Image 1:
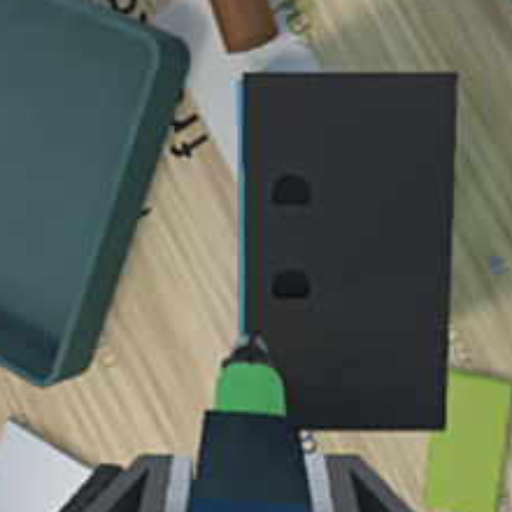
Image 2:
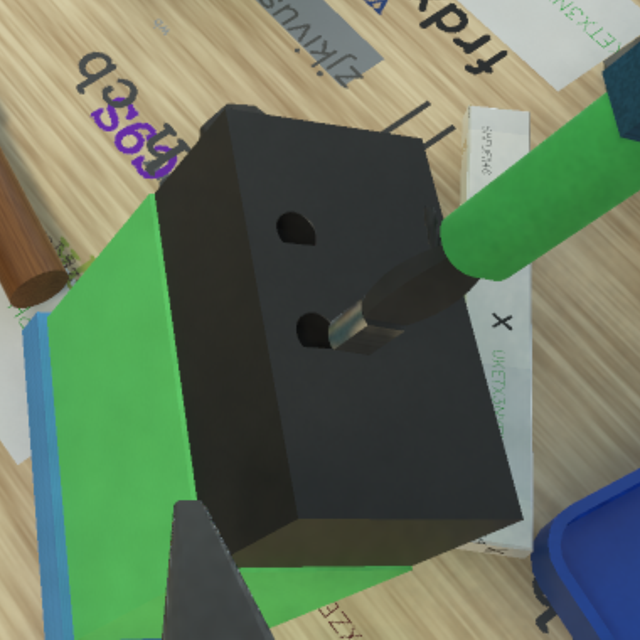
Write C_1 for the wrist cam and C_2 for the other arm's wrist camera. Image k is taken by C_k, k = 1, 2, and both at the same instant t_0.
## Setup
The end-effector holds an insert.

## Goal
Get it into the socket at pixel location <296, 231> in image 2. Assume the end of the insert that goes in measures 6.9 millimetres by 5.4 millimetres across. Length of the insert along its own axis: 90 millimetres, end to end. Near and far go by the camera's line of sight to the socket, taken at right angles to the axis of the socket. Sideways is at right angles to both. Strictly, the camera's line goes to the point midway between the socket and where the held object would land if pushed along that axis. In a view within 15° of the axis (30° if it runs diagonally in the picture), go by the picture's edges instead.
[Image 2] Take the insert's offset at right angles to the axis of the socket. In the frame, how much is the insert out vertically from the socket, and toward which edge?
17.1 mm, toward the bottom edge
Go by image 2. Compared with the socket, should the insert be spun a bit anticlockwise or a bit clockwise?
anticlockwise
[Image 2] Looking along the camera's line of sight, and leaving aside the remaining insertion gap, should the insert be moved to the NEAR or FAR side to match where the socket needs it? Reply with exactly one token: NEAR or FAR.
FAR
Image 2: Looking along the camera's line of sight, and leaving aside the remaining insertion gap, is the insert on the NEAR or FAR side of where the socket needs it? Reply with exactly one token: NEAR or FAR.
NEAR
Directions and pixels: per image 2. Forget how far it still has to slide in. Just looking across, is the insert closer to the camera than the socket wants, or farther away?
closer
